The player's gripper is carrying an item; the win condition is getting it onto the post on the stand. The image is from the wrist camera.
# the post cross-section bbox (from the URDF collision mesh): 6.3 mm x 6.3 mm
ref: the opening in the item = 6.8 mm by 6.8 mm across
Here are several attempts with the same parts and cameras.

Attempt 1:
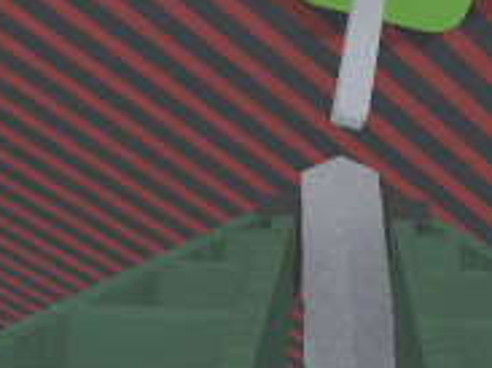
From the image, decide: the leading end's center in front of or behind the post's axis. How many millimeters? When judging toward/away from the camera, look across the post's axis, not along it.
in front, 1.7 mm
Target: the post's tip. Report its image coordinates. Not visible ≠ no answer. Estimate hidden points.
(348, 122)
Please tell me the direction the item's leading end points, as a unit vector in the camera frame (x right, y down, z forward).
[-0.03, -0.52, 0.86]

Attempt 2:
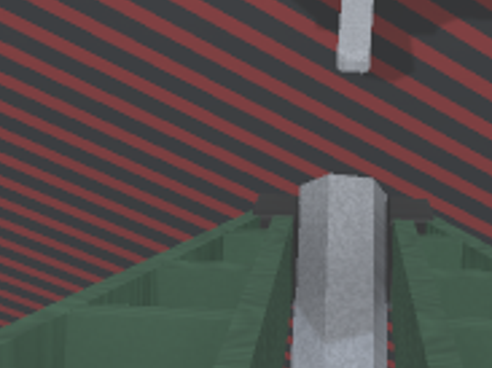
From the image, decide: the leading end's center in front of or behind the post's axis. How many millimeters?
in front, 1.4 mm
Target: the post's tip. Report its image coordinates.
(352, 66)
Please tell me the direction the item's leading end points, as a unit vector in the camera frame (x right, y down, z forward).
[0.04, -0.82, 0.57]

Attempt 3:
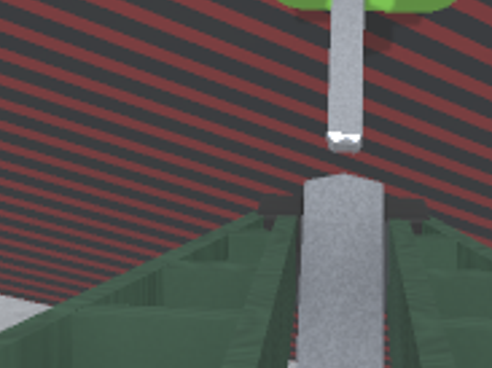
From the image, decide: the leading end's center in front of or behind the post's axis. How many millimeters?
0.0 mm
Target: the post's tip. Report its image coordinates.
(344, 148)
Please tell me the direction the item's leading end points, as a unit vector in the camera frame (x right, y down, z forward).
[0.04, -0.82, 0.57]

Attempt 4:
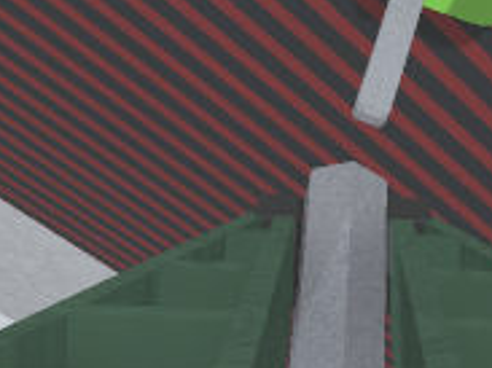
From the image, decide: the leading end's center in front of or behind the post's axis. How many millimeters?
behind, 2.0 mm
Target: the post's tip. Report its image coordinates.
(368, 119)
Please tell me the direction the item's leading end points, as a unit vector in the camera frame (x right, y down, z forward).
[0.07, -0.64, 0.77]

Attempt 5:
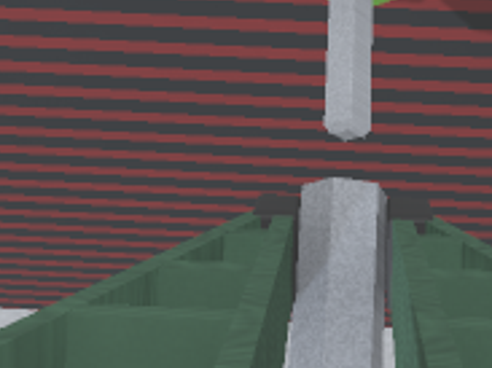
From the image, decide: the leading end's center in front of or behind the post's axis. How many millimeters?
0.0 mm
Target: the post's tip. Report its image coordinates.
(347, 135)
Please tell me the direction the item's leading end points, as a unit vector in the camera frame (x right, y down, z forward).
[0.07, -0.85, 0.52]

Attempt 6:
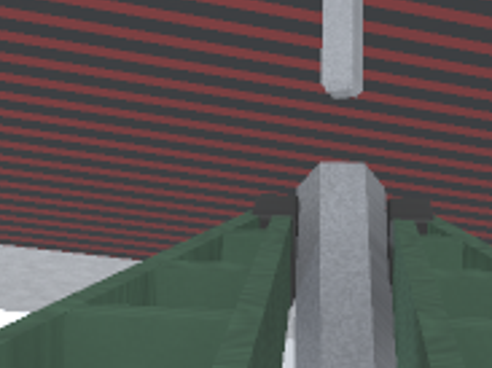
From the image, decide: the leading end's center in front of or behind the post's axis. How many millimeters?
behind, 1.9 mm
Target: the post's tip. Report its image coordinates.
(342, 94)
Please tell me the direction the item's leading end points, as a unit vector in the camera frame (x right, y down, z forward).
[0.00, -0.61, 0.79]
